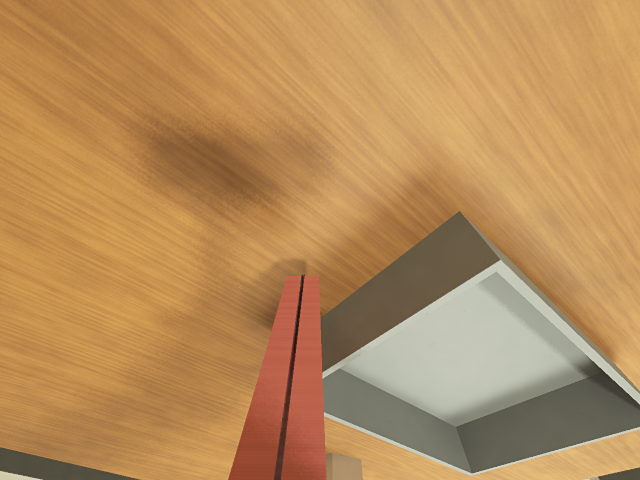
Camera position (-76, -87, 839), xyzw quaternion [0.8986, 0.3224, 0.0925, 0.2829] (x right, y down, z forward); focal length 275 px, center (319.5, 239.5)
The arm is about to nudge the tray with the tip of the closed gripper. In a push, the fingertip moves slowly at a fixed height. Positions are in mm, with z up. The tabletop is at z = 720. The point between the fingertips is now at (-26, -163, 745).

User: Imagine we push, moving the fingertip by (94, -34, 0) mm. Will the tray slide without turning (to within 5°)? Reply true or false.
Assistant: false

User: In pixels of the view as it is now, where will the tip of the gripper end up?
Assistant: (388, 383)
